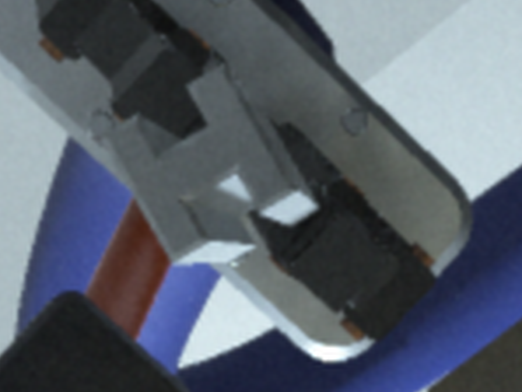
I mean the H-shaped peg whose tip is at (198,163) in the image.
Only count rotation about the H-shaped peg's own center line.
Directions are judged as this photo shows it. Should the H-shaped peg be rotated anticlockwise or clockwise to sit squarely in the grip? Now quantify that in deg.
Anticlockwise, 17°

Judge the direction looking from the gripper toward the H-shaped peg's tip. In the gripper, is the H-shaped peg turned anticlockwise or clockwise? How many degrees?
Anticlockwise, 17°

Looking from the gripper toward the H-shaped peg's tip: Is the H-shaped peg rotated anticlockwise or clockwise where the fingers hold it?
Anticlockwise

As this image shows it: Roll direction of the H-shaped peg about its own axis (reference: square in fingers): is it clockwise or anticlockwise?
Clockwise
